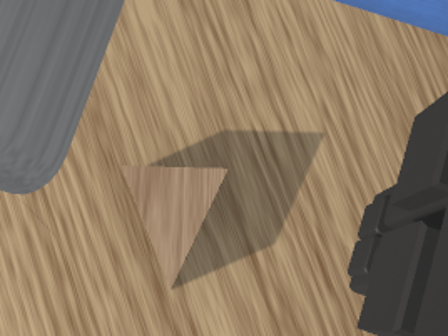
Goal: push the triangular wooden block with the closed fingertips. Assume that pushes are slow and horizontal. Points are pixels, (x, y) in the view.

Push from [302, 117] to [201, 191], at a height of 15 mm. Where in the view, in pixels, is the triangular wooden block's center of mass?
[173, 210]

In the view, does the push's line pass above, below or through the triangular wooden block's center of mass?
Through it

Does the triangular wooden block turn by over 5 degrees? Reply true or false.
false
